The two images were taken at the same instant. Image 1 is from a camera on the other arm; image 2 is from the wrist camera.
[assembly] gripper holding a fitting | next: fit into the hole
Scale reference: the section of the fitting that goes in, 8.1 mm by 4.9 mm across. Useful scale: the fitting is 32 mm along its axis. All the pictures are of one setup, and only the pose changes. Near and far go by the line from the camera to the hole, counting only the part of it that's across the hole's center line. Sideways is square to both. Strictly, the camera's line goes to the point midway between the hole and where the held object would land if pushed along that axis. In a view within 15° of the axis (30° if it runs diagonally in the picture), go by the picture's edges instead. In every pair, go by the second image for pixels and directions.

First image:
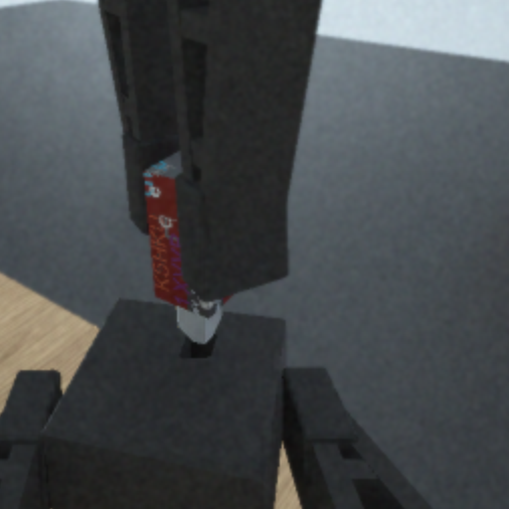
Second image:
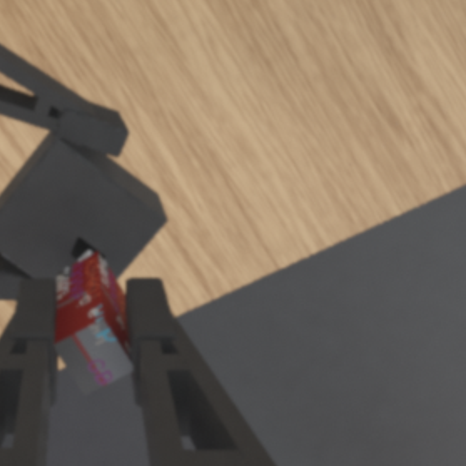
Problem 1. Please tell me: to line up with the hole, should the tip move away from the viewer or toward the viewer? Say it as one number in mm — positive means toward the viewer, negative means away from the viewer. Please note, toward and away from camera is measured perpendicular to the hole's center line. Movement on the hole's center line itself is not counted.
1
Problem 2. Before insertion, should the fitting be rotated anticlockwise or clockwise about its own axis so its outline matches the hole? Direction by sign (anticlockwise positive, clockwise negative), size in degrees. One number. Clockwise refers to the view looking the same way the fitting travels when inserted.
21.5
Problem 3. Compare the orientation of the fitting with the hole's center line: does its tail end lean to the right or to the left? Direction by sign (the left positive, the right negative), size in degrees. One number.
0.0
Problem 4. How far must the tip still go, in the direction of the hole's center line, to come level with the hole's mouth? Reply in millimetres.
0 mm

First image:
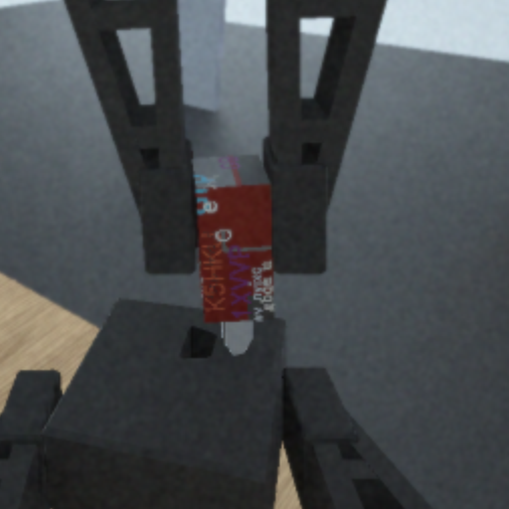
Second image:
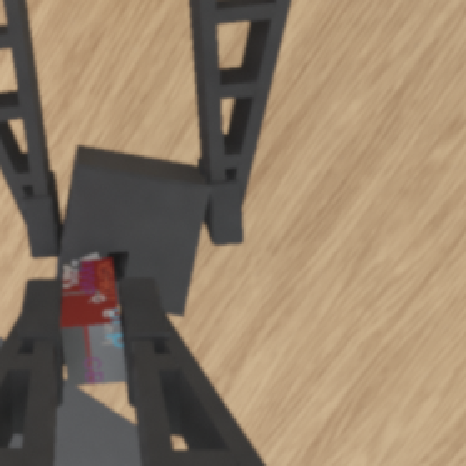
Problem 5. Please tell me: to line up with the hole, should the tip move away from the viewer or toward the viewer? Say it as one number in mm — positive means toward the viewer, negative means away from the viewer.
-2
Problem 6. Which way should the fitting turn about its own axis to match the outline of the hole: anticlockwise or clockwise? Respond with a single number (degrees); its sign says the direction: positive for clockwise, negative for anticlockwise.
16.0
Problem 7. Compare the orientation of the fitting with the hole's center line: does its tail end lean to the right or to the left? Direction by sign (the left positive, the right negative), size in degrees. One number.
0.0
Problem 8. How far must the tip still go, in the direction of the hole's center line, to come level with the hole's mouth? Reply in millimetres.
0 mm

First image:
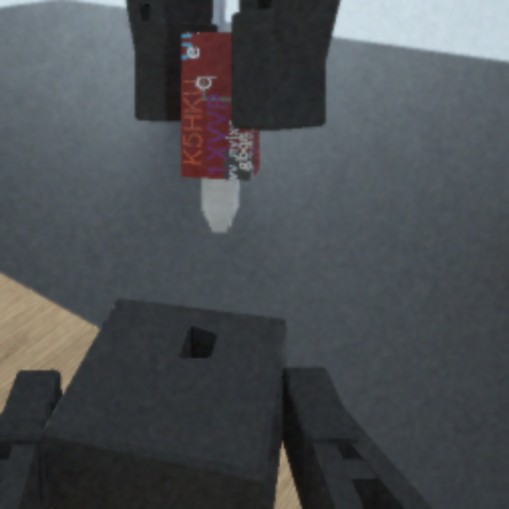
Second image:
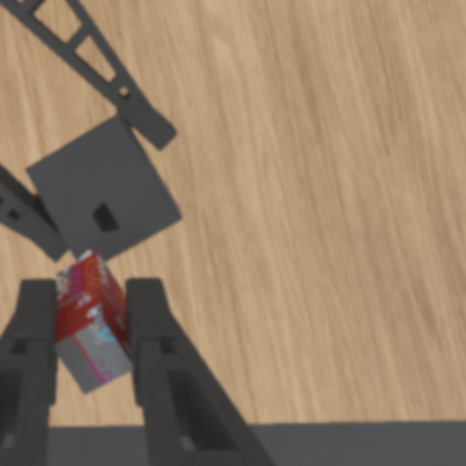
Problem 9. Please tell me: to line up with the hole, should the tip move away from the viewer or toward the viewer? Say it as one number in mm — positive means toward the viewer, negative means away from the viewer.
5
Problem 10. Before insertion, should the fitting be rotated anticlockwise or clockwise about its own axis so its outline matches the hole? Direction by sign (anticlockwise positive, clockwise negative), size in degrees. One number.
0.2
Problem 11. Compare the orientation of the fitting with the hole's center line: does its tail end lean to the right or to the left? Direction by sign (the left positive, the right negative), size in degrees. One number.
-11.9
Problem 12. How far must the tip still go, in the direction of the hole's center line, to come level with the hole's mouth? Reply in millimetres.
20 mm

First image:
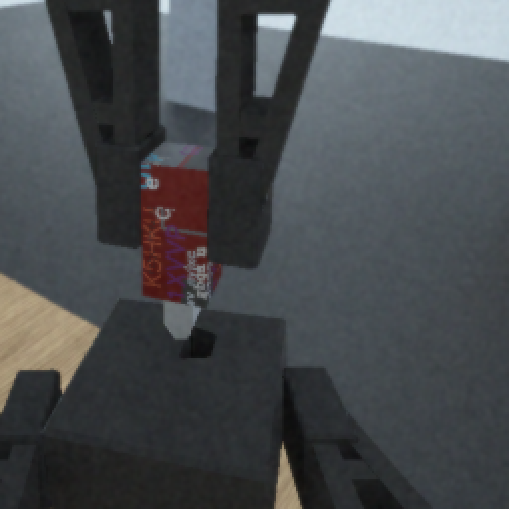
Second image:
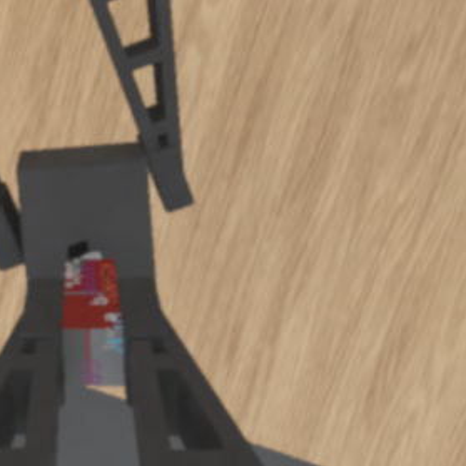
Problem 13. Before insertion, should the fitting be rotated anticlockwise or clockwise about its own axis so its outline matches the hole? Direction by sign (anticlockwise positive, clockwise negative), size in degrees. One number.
2.4
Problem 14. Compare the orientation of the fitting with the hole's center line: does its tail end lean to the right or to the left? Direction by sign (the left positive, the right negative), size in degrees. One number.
3.2
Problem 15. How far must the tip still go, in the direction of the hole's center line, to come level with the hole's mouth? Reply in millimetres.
2 mm

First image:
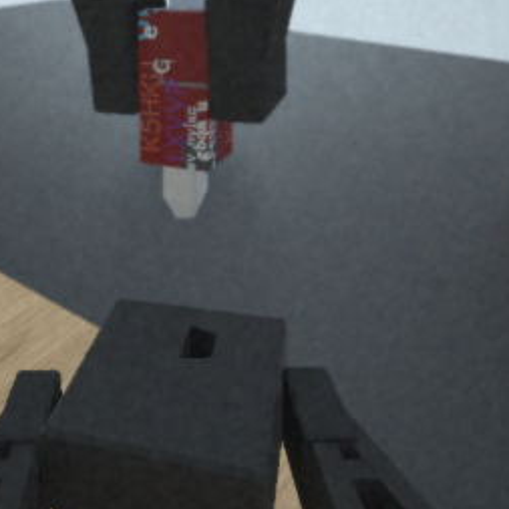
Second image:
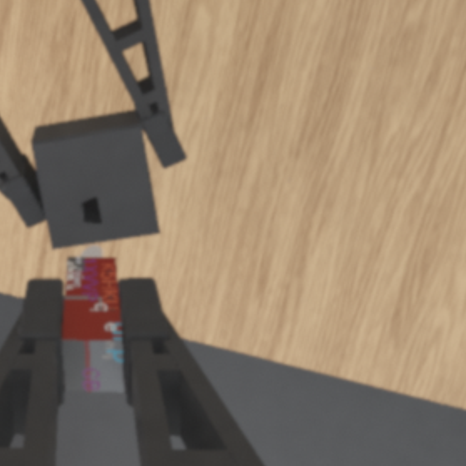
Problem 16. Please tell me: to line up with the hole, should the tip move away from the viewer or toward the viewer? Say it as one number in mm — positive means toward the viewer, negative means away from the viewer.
-2
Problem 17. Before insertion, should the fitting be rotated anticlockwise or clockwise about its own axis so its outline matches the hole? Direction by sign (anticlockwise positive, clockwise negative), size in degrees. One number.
8.2
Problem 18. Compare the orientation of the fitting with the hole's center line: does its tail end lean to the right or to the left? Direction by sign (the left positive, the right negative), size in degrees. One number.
1.5
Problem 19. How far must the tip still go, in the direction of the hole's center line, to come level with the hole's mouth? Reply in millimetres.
25 mm
